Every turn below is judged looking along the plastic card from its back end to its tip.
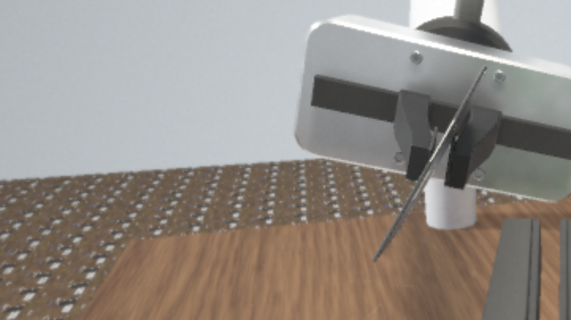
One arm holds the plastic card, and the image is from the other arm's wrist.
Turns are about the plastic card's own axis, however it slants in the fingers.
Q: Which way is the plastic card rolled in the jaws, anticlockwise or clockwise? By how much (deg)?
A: 19° anticlockwise

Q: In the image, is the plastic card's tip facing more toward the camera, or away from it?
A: Toward
